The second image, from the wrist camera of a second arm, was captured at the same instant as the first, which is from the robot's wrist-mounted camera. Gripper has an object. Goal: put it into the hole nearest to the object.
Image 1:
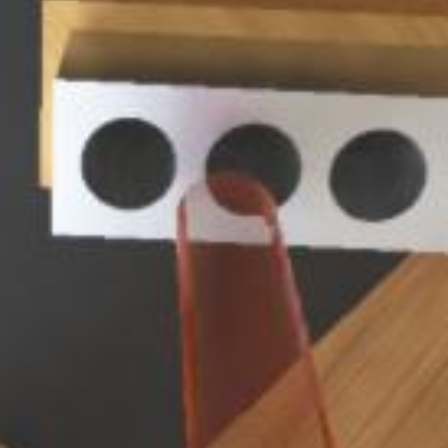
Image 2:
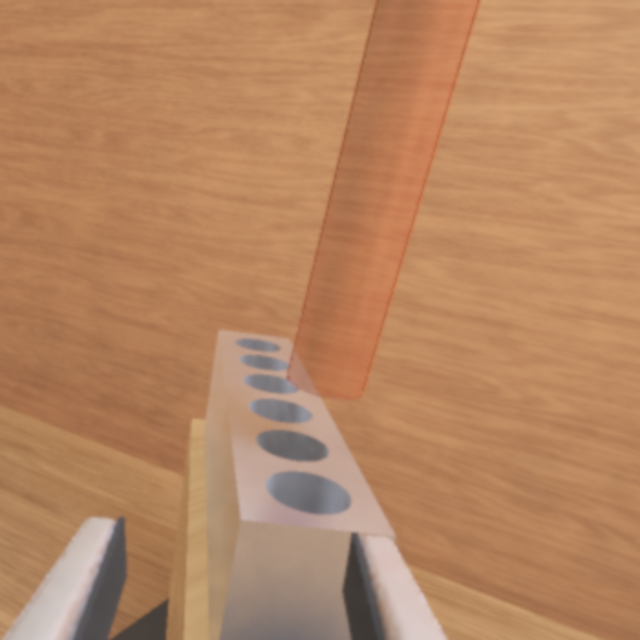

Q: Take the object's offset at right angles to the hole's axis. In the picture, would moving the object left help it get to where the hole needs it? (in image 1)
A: No
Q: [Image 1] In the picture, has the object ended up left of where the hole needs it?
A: Yes
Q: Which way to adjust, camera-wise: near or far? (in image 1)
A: Near.
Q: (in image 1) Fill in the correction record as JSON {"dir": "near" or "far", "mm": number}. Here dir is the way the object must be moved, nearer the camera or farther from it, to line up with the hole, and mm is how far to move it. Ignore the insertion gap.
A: {"dir": "near", "mm": 2}
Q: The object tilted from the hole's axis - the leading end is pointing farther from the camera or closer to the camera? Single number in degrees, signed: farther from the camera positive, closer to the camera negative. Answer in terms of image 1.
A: -2
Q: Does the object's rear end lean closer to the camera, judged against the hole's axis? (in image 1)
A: no
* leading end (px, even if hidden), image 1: (225, 217)
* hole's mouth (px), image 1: (252, 170)
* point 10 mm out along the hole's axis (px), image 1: (256, 184)
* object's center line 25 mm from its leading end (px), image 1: (232, 263)
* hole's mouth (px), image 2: (292, 445)
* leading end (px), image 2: (323, 387)
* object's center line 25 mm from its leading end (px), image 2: (345, 305)
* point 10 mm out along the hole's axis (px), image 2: (298, 417)
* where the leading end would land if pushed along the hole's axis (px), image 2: (307, 456)
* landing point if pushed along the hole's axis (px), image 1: (220, 184)
